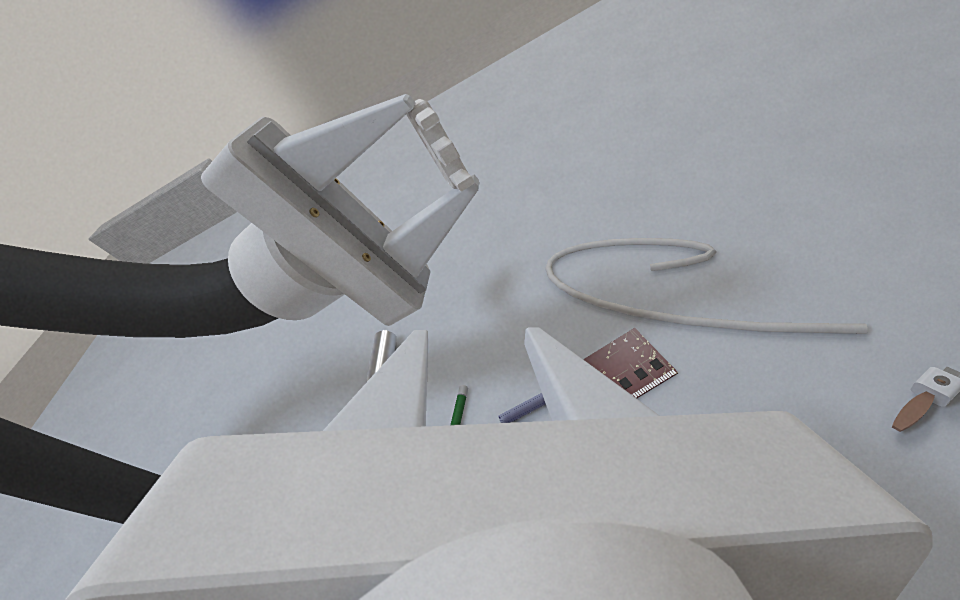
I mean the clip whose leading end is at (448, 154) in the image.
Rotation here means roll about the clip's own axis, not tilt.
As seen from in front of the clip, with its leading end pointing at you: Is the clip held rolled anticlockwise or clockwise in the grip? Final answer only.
Clockwise
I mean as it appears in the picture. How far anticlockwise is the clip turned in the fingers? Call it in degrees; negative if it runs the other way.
-10
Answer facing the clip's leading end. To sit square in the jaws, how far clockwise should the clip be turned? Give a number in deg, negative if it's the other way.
-10
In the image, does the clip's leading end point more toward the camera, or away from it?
Toward
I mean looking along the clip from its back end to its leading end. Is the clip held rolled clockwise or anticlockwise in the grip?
Anticlockwise
